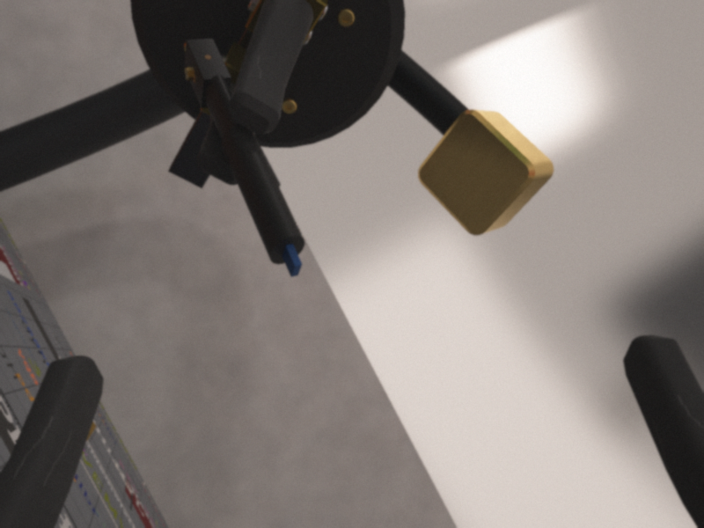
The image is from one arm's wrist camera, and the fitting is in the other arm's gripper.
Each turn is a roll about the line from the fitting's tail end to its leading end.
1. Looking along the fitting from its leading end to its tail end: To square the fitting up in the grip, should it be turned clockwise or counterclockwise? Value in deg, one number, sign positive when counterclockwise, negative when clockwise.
-23
